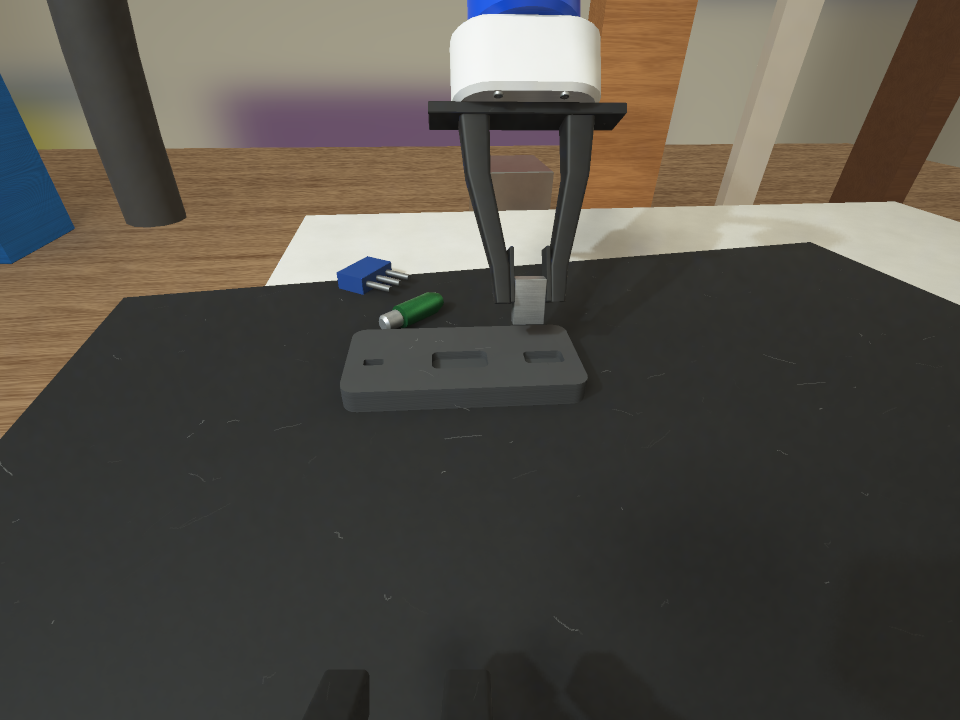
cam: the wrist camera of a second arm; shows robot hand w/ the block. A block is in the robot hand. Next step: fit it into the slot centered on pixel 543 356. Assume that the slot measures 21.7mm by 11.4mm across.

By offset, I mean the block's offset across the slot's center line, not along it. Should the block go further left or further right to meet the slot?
right
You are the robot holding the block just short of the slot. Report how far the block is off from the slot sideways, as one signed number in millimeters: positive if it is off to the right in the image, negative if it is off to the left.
-11.0 mm
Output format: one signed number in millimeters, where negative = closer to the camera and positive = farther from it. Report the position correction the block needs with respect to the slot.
-16.6
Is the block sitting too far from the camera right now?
Yes
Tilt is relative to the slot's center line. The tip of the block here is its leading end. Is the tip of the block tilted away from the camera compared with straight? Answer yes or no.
no
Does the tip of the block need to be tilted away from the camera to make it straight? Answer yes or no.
yes
